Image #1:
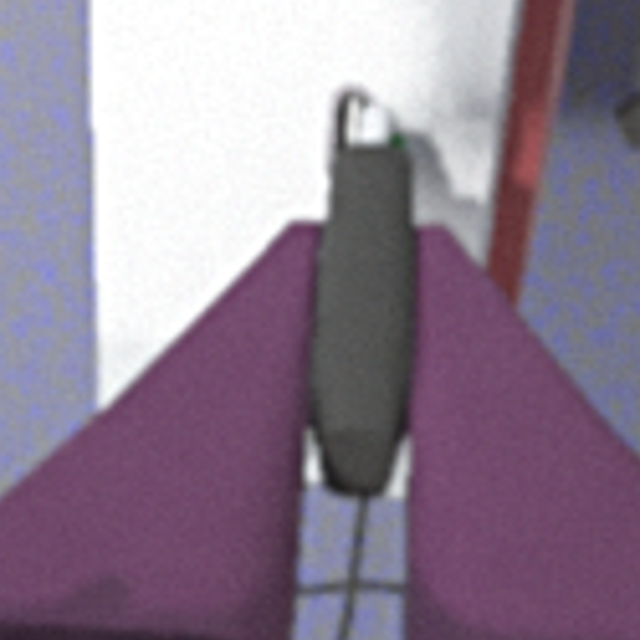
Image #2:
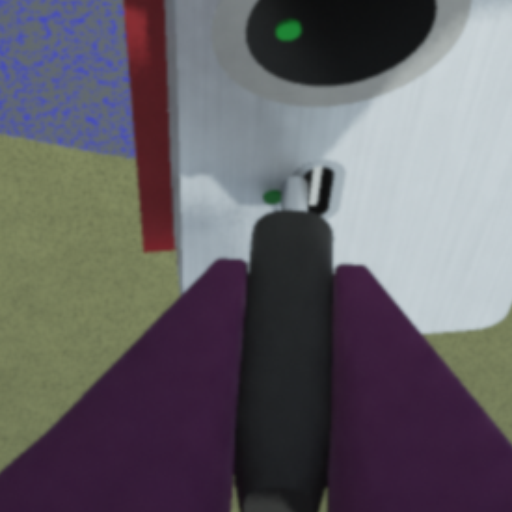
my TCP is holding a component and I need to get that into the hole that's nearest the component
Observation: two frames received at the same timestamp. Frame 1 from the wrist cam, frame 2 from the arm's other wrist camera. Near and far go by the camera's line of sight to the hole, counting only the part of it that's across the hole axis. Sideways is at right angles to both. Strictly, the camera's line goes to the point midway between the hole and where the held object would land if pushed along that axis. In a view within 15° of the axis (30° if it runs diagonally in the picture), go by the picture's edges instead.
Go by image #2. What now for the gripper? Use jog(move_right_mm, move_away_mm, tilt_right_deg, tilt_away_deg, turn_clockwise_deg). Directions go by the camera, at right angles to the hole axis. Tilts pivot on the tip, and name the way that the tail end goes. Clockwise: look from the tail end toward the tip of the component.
jog(2.4, -0.1, 7, 19, 1)
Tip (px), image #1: [373, 140]
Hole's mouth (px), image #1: [350, 136]
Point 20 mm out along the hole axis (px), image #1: [302, 218]
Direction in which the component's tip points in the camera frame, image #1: [0.07, -0.72, 0.69]
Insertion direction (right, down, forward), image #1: [0.23, -0.46, 0.86]
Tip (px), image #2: [293, 208]
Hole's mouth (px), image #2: [316, 192]
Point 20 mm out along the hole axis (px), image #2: [344, 375]
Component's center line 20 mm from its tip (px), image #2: [286, 354]
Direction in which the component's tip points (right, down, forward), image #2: [0.07, -0.72, 0.69]
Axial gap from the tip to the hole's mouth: 1 mm
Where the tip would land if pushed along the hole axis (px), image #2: [292, 196]
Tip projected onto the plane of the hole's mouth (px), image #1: [375, 136]
